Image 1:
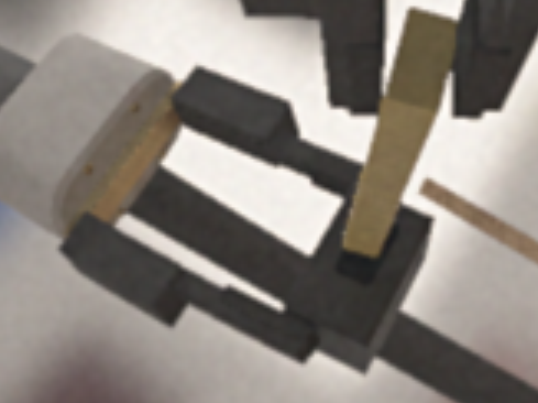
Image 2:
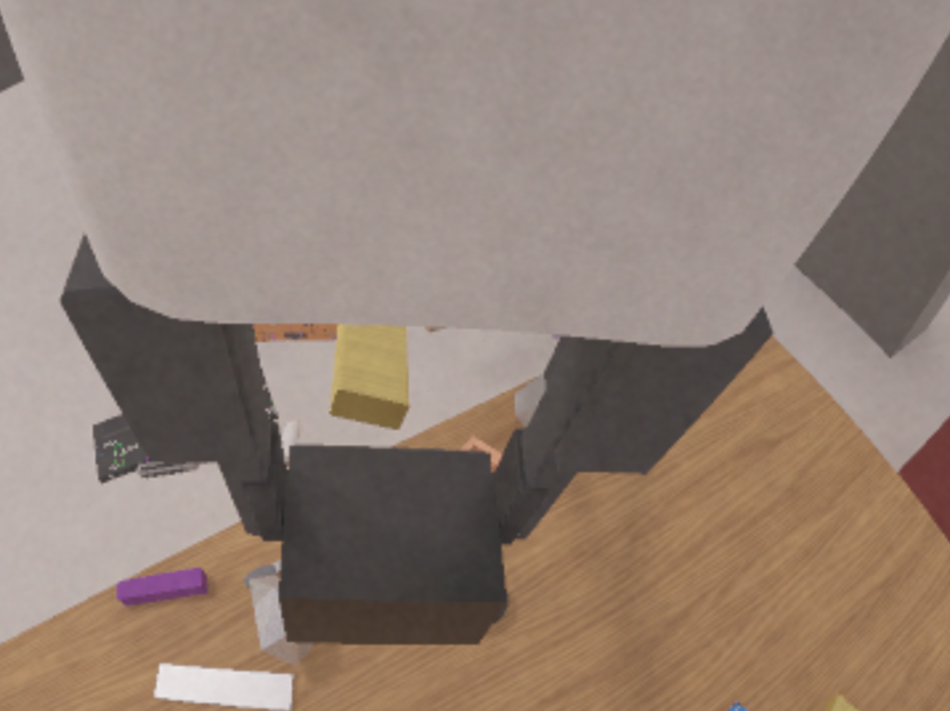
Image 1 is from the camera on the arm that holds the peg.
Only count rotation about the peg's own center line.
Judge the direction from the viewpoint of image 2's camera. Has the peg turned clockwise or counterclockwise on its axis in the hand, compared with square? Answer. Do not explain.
counterclockwise
